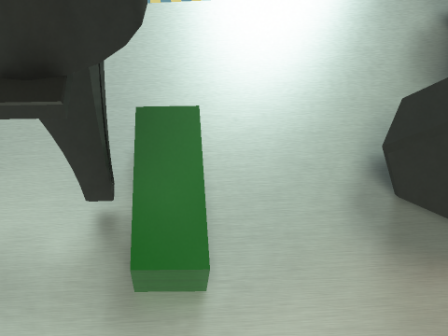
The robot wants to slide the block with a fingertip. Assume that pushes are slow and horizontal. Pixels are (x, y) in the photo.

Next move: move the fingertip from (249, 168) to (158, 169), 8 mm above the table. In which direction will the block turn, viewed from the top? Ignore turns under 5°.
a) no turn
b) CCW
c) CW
b

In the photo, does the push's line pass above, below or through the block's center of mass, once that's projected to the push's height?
Above it

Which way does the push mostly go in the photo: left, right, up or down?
left
